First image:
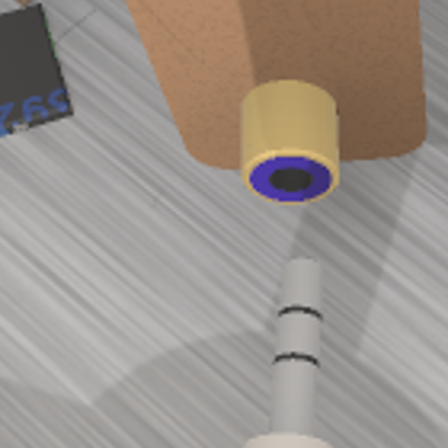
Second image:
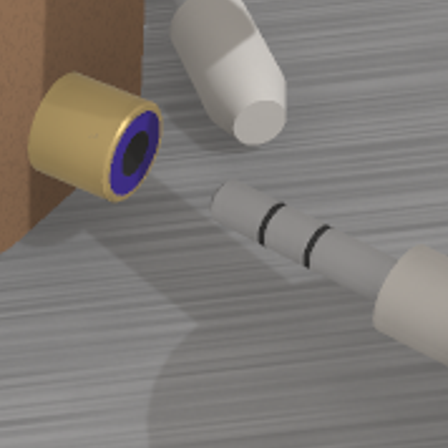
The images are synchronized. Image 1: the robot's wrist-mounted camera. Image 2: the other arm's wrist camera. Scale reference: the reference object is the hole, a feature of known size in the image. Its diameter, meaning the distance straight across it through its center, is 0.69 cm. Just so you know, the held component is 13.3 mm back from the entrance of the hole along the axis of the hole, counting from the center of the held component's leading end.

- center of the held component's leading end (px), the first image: x=304, y=262
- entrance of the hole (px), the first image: x=291, y=179
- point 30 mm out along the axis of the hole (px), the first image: x=295, y=355
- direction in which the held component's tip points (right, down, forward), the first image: [0.00, -0.91, 0.41]
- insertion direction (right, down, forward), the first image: [-0.09, -0.91, 0.41]
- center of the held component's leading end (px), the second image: x=219, y=197
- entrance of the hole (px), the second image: x=134, y=153
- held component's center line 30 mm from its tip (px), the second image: x=401, y=288
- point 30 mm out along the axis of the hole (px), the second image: x=321, y=229
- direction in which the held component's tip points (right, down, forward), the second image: [-0.70, -0.48, 0.53]
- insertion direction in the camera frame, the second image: [-0.77, -0.42, 0.48]
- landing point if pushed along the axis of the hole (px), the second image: x=139, y=164
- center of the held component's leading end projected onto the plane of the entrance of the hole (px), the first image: x=301, y=188
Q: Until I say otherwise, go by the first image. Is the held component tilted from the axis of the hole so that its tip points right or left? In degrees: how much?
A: right, 5°
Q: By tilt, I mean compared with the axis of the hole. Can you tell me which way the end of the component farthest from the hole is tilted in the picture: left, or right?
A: Left
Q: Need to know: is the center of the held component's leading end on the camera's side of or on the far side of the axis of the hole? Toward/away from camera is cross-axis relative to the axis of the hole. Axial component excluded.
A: far side
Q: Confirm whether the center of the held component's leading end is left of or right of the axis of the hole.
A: right
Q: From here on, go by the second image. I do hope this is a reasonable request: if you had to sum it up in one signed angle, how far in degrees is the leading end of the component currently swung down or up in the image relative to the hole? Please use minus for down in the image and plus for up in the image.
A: +4°
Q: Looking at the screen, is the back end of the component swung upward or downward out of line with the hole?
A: downward
